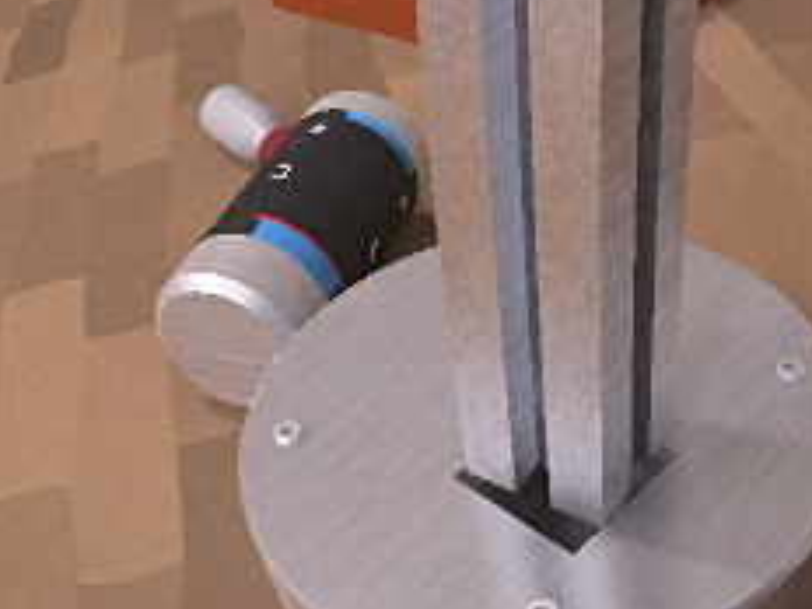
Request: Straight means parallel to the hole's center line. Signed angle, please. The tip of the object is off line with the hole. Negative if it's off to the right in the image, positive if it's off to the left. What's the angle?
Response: 2°

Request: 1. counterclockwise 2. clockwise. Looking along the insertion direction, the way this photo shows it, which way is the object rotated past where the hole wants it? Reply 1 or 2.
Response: 1

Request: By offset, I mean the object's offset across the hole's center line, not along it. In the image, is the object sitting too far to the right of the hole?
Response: Yes

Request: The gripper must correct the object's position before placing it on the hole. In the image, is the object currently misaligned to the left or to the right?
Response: To the right

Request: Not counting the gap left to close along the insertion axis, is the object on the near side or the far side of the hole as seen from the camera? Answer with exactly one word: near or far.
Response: far

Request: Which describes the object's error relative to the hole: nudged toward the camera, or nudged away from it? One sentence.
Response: It's nudged away from the camera.
